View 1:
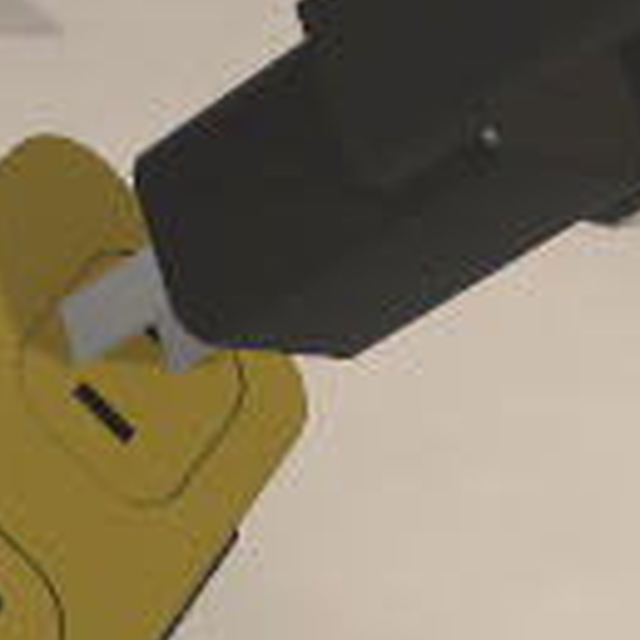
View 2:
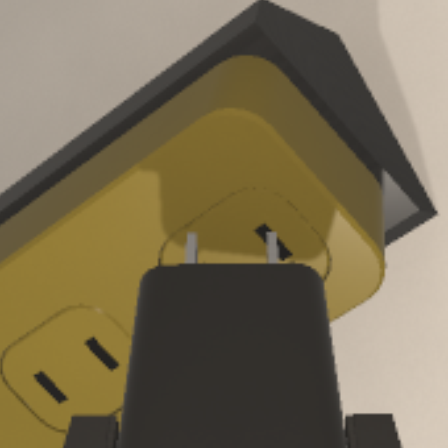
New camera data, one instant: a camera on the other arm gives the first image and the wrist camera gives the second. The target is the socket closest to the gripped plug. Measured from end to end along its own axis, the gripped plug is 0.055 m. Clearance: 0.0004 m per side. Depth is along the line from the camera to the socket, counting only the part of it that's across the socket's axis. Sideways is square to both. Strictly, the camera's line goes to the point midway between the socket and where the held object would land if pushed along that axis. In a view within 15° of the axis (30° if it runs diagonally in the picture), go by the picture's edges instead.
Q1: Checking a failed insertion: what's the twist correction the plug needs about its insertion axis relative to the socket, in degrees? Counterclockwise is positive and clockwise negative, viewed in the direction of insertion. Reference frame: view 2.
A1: 39.0°

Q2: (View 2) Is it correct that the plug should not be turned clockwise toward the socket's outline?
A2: Yes
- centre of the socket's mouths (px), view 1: [134, 374]

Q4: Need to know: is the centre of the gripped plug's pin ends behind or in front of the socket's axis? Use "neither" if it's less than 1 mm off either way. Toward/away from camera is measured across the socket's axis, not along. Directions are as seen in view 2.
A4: in front
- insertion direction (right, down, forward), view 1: [-0.60, 0.49, 0.63]
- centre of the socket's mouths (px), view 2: [243, 261]
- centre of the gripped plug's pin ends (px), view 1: [118, 341]
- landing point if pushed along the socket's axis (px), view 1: [112, 345]
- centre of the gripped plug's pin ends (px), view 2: [232, 248]
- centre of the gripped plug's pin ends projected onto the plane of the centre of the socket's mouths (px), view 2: [232, 244]
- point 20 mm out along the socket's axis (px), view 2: [227, 345]

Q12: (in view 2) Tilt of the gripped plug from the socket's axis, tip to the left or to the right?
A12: left

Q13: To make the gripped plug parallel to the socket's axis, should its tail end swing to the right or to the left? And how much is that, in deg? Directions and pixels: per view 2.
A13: 7.2 deg left

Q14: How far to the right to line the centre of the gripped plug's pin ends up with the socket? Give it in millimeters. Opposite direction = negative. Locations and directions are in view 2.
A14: 2.2
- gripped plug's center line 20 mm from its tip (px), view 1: [262, 247]
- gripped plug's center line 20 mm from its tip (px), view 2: [232, 331]
